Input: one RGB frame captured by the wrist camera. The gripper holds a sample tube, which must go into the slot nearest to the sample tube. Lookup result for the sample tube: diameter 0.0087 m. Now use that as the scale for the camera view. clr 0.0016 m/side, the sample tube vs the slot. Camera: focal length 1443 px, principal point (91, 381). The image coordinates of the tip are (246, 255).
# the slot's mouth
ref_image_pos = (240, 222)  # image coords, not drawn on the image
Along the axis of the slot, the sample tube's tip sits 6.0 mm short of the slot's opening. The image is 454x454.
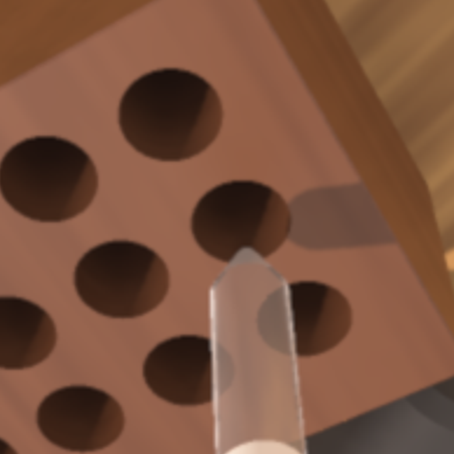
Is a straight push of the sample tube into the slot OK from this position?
Yes. It's lined up and straight, so guide it straight in.

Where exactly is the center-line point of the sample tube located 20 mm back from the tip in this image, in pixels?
(254, 363)

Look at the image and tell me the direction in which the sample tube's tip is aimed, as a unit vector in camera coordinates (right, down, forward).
[0.04, -0.63, 0.77]

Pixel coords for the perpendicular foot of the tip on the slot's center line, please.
(242, 251)

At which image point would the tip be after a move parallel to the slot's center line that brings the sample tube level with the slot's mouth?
(245, 227)
